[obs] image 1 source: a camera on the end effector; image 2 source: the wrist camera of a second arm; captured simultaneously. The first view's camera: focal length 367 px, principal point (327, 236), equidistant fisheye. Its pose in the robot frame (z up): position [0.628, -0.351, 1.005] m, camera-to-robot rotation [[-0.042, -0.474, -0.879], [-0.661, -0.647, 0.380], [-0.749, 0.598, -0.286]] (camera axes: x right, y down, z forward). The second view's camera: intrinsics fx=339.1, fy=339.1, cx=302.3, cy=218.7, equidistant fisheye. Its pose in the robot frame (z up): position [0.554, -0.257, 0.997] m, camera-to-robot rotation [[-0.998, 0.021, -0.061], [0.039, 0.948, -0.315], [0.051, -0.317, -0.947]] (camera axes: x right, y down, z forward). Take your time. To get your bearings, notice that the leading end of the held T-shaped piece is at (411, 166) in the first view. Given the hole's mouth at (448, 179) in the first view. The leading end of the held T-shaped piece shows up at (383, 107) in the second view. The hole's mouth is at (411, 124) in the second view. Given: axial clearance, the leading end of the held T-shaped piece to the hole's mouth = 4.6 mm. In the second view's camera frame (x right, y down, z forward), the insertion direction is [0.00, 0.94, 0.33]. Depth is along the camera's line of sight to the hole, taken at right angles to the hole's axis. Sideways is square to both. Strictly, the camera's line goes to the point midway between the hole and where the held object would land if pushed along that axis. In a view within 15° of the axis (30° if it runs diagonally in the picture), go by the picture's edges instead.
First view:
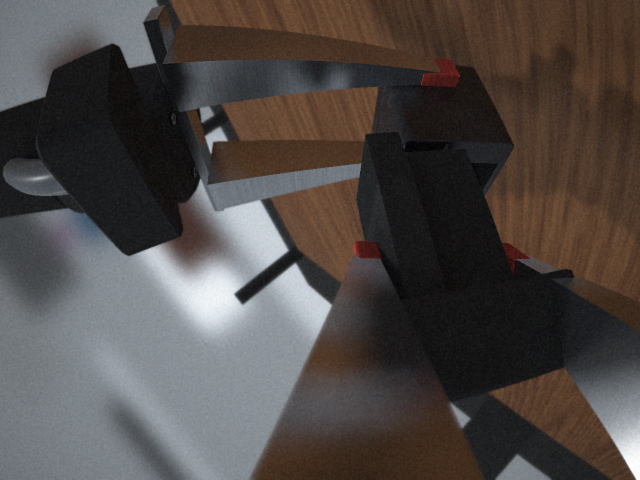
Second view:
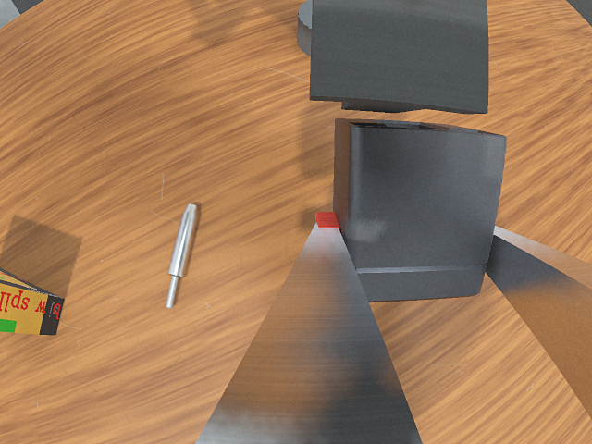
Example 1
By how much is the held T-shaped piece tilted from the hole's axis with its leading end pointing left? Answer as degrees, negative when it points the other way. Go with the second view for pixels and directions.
0.5
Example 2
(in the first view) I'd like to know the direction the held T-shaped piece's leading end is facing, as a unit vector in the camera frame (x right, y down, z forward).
[-0.14, -0.89, 0.44]
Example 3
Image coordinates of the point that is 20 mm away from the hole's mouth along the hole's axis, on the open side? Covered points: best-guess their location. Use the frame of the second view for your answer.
(413, 60)
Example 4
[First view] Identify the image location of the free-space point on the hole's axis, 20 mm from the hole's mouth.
(460, 221)
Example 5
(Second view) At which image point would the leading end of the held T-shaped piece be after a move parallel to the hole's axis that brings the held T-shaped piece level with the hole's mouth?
(382, 126)
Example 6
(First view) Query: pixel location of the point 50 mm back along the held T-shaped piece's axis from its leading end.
(450, 302)
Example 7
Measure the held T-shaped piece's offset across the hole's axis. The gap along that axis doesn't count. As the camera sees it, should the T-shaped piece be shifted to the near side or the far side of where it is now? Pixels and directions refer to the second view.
the far side
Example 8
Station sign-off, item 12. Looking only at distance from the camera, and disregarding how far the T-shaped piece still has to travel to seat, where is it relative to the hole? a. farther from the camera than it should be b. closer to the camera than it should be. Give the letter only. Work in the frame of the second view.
b
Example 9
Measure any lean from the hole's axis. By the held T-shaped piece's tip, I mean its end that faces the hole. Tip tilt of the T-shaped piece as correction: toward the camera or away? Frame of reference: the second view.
As correction, the tip should be tilted 4.4° away from the camera.
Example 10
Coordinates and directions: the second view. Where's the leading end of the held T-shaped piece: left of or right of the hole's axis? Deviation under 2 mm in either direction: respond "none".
Left
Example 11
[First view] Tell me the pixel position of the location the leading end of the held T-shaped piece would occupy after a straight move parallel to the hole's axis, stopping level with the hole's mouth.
(408, 156)
